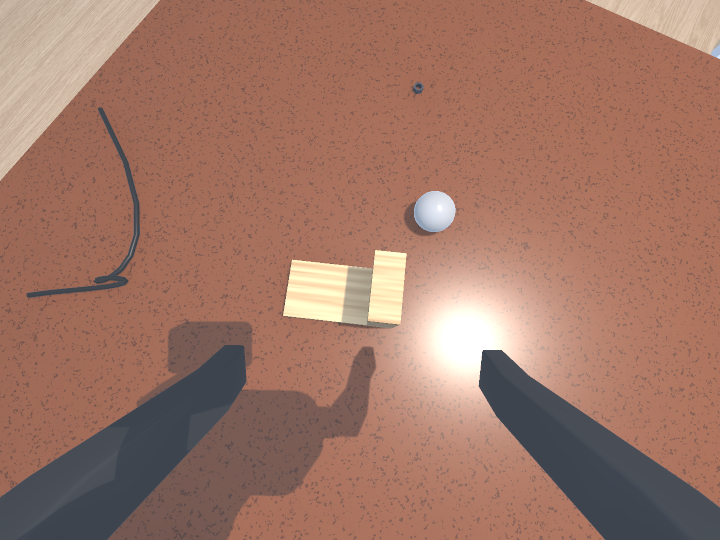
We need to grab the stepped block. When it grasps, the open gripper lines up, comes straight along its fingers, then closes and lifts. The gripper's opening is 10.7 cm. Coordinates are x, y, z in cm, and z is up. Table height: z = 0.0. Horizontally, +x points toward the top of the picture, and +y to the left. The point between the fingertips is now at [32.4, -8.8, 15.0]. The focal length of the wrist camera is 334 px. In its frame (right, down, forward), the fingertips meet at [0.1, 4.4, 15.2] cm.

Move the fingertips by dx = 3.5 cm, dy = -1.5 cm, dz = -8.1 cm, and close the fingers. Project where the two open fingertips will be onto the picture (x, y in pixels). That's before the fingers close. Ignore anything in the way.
[308, 305] and [458, 308]

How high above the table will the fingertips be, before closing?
7.0 cm

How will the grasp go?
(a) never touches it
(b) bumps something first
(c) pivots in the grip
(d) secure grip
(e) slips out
d
